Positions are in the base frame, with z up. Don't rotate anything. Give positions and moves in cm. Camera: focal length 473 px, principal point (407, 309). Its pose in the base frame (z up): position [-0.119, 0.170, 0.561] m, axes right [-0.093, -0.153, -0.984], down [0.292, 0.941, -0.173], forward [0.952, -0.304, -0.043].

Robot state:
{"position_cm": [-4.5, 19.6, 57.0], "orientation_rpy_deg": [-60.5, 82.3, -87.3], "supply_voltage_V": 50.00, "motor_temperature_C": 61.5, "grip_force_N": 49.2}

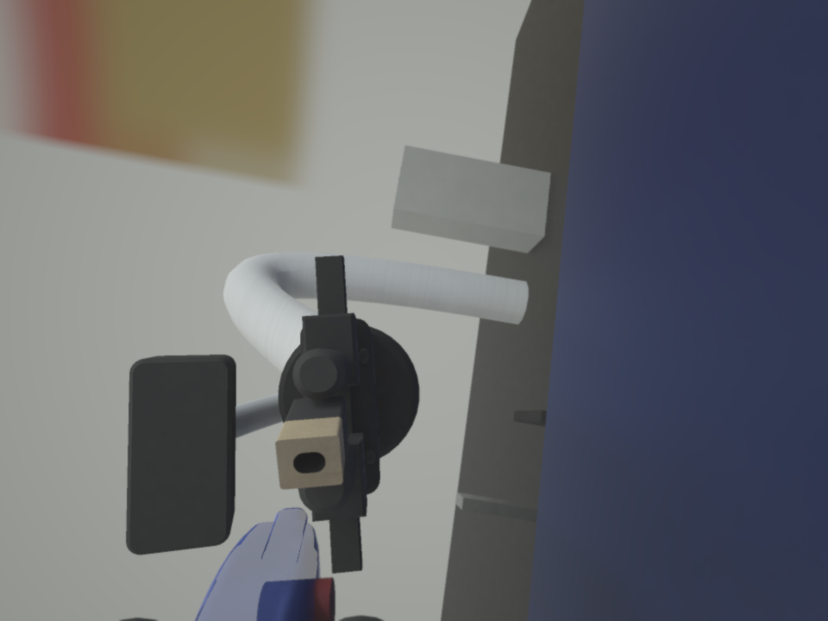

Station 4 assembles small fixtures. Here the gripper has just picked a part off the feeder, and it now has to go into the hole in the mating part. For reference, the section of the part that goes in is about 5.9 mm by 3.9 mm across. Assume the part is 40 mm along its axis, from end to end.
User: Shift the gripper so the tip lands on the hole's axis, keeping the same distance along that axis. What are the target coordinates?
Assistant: [-4.7, 19.1, 56.9]
